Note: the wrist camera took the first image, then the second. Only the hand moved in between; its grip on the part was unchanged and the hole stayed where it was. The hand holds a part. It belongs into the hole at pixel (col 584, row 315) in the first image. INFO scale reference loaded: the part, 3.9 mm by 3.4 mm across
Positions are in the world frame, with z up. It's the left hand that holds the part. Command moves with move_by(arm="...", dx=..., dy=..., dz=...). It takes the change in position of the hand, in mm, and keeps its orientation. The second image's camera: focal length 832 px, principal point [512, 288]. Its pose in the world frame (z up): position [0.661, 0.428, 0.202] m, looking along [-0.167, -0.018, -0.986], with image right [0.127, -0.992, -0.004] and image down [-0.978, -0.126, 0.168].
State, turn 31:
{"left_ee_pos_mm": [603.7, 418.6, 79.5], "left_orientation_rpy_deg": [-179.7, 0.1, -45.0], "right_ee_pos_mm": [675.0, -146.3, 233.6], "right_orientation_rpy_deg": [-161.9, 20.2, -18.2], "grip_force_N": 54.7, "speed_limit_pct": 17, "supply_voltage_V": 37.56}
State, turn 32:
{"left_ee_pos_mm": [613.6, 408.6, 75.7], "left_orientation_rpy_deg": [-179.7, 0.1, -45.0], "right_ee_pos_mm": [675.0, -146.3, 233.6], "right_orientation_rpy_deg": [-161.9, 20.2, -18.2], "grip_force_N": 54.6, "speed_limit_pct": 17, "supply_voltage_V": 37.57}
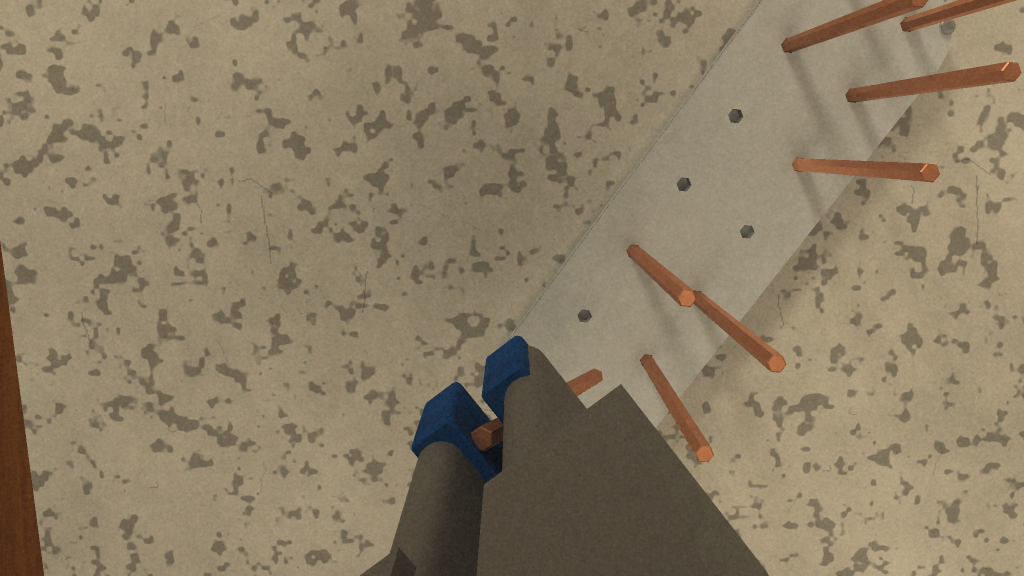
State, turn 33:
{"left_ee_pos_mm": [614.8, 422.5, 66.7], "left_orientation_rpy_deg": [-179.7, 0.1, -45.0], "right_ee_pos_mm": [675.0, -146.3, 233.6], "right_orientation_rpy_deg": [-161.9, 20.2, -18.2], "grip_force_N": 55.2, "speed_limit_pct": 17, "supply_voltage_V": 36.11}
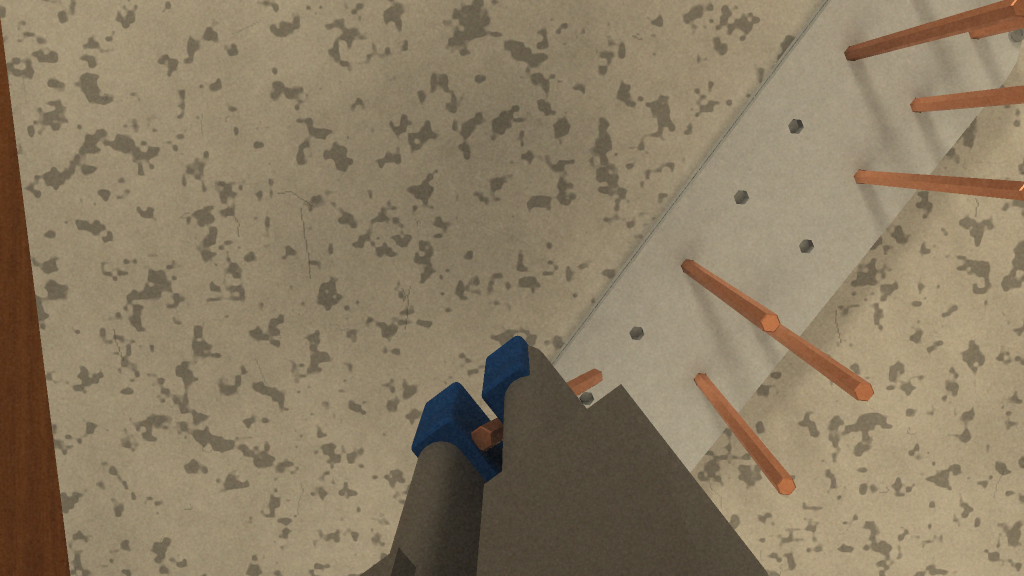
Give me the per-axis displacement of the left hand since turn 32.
[1.2, 13.9, -9.0]
